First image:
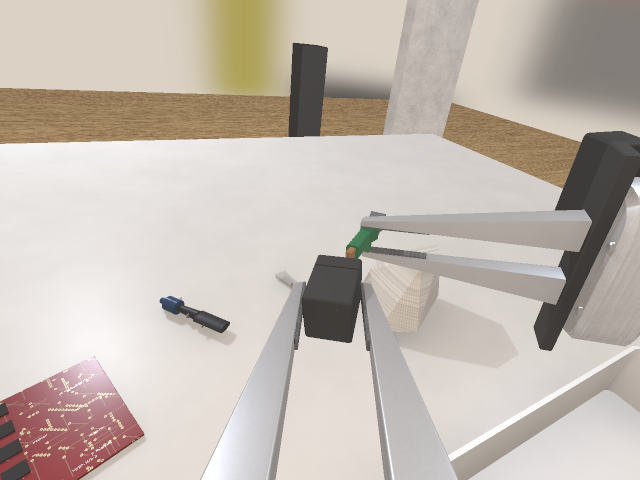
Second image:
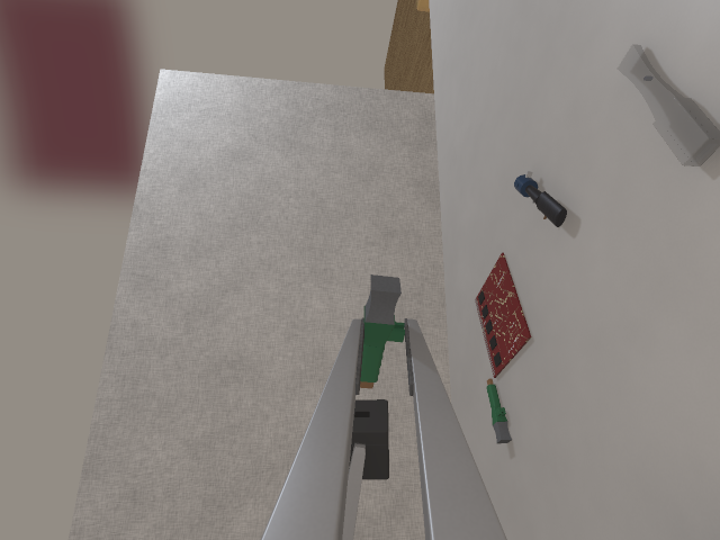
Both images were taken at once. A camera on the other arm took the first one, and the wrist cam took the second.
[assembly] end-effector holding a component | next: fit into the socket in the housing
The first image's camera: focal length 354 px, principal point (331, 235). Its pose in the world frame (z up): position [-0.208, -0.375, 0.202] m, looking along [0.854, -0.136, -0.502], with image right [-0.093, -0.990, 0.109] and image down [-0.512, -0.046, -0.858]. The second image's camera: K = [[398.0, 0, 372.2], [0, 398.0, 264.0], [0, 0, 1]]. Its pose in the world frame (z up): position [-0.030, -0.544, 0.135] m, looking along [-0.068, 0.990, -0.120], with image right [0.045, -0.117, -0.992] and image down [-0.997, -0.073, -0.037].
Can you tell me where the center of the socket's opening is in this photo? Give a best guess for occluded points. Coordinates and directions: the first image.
(340, 275)
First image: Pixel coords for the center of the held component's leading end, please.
(348, 257)
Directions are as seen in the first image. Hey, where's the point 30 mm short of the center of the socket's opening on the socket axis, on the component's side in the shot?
(352, 233)
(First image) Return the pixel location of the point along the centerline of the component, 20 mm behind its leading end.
(362, 239)
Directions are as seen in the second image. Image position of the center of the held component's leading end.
(365, 385)
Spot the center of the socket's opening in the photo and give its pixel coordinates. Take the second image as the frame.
(362, 414)
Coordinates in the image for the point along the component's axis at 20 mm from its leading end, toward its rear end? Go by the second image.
(373, 345)
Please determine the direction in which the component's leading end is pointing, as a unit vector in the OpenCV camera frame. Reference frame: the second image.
[-0.14, 0.84, 0.53]
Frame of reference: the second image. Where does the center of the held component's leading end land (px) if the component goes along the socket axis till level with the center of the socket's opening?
(366, 415)
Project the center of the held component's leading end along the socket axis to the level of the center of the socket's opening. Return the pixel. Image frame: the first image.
(342, 279)
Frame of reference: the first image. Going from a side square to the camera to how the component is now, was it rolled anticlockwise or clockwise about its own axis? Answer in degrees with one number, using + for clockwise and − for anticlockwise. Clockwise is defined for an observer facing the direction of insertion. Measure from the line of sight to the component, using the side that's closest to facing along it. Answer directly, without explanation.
27.6
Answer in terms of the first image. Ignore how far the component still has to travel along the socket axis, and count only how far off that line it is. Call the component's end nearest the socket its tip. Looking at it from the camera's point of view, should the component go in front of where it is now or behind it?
front
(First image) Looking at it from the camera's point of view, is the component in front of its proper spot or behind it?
behind
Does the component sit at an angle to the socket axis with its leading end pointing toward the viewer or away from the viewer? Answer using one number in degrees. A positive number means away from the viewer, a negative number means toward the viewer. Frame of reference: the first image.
-7.4
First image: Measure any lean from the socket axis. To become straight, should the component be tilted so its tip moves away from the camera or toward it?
It should be tilted so its tip moves away from the camera.
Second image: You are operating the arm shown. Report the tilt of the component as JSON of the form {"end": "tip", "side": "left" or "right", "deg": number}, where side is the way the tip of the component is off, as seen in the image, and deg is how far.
{"end": "tip", "side": "left", "deg": 9.0}
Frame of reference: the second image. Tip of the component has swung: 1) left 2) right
1
